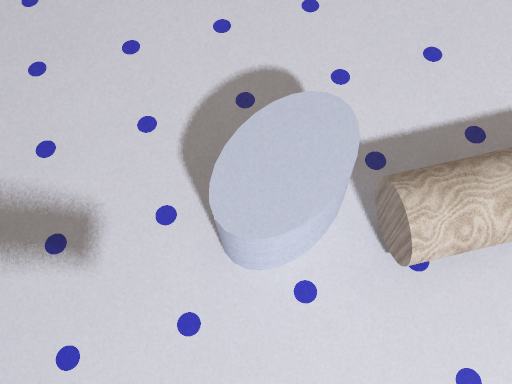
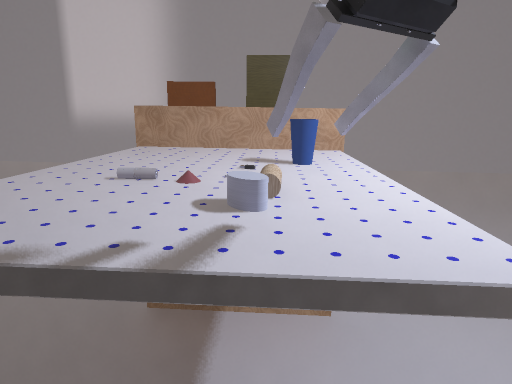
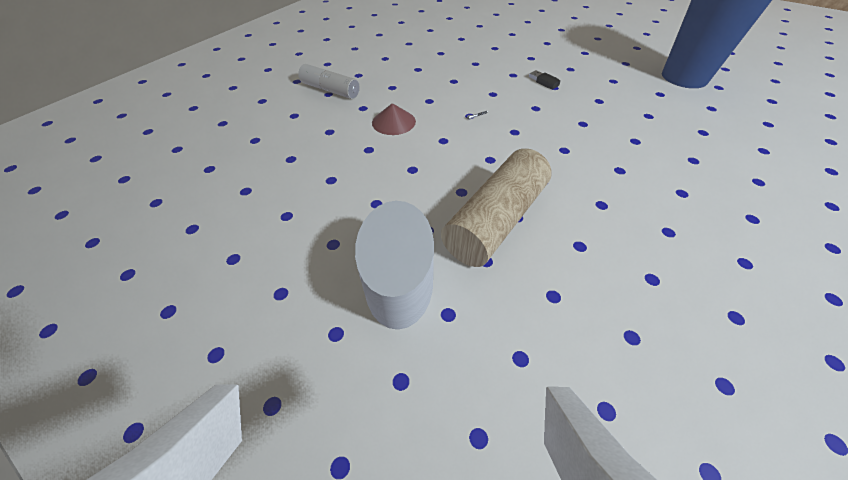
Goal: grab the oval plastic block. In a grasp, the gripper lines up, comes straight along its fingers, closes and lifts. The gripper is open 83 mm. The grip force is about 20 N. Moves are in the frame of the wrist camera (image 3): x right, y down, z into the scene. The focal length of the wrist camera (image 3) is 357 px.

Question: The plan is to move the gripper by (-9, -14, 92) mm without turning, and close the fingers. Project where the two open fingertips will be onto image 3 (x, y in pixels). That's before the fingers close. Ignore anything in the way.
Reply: (313, 302) and (469, 302)

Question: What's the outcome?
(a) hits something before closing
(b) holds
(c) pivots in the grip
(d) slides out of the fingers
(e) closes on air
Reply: e

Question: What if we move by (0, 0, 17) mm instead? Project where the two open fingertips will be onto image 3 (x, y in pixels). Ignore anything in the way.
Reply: (267, 388) and (527, 389)

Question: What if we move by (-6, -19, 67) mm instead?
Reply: (302, 301) and (482, 301)
